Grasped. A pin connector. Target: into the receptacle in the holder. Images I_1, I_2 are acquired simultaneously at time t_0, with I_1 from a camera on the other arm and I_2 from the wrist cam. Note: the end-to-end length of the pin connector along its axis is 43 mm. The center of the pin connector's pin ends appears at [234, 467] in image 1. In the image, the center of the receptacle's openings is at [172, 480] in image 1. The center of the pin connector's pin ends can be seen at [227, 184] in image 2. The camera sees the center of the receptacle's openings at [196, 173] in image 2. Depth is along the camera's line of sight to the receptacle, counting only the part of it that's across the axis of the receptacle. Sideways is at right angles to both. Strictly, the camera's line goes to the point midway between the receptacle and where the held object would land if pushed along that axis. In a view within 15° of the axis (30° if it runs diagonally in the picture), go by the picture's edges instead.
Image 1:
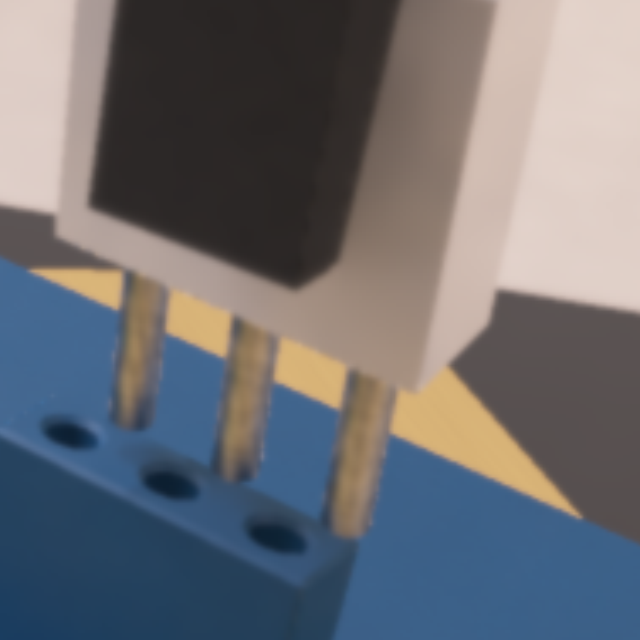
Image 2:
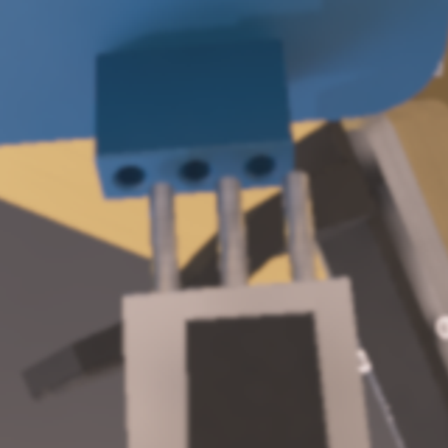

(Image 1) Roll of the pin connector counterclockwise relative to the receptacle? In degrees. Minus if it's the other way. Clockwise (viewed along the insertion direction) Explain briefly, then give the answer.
Across its tip, its midline runs from [113, 407] to [366, 531]
Matched to the receptacle, that would run from [113, 407] to [366, 531]
So it's rolled about 0°
=> 0
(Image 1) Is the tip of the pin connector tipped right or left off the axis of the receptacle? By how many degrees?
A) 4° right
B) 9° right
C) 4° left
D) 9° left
A
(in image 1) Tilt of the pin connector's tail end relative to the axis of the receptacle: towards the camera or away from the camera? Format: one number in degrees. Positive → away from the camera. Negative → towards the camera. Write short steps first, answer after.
If it were straight, the pin connector would be seen about 60° from end-on
It's seen about 50° from end-on
Its tail end leans 60 - 50 = 10° towards the camera, so its tip points away from the camera
=> -10
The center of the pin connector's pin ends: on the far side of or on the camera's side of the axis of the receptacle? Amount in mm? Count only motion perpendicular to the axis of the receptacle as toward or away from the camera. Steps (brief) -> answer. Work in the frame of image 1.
Image 1: tip at [234, 467], receptacle at [172, 480]
Image 2: tip at [227, 184], receptacle at [196, 173]
Let g be the gap along the axis, d the offset away from image 1's camera, and s the offset to the right in image 1
s ≈ 3.7 mm
In image 1 it looks 1.9 mm out along the axis: 0.86 g + 0.51 d - 0.01 s = 1.9
In image 2 it looks 1.4 mm out along the axis: 0.74 g - 0.61 d - 0.29 s = 1.4
Solving: g = 2.7 mm, d = -0.8 mm
=> 0.8 mm to the camera's side
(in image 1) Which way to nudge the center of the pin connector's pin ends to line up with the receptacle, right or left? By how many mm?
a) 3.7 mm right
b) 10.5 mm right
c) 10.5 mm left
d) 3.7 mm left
d
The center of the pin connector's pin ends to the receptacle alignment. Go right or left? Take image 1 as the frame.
Left
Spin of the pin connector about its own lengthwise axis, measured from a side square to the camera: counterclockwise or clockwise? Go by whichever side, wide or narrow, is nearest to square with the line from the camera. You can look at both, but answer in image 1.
Clockwise
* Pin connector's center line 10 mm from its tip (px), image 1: [252, 350]
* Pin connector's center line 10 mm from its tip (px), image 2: [233, 259]
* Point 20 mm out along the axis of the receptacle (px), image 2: [203, 308]
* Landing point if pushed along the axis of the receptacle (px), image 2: [226, 167]
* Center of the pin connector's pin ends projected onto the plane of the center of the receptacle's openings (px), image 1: [226, 501]
